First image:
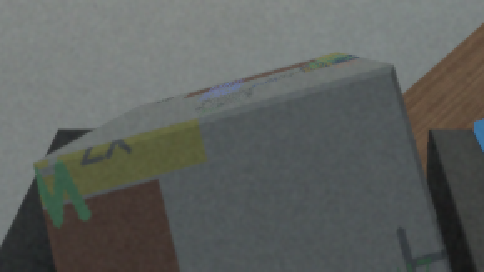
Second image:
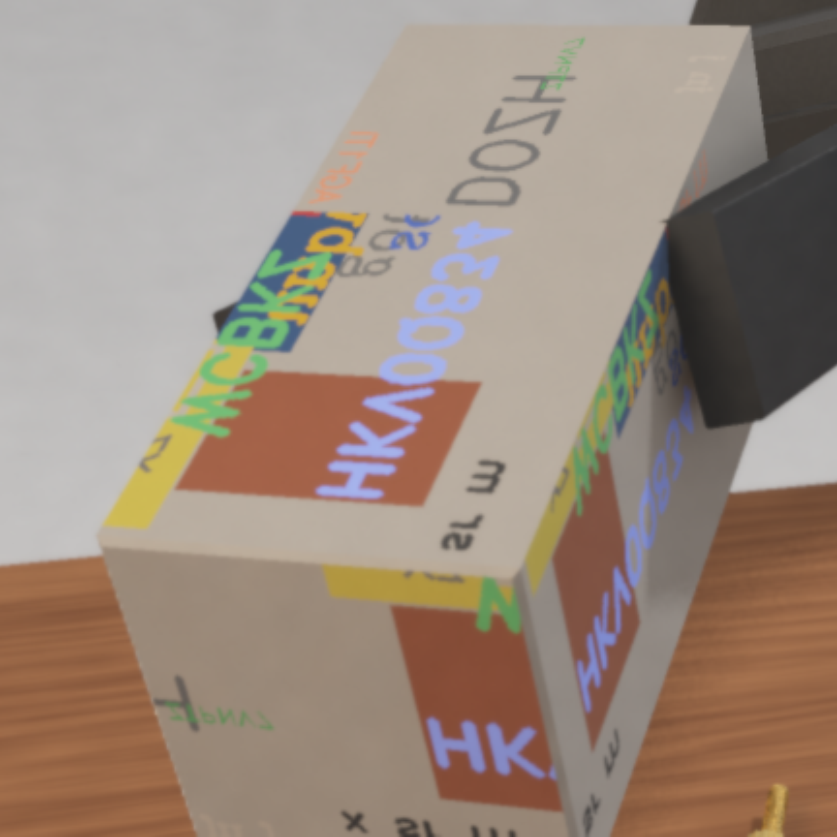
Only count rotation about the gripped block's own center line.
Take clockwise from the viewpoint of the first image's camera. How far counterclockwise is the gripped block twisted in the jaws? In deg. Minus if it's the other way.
14.9
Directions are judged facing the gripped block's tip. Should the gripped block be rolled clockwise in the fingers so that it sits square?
no
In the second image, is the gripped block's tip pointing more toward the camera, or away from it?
toward
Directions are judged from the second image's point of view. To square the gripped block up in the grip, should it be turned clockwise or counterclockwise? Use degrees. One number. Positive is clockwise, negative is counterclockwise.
-14.9
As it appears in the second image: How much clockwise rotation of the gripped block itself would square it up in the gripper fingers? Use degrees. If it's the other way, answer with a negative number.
-14.9
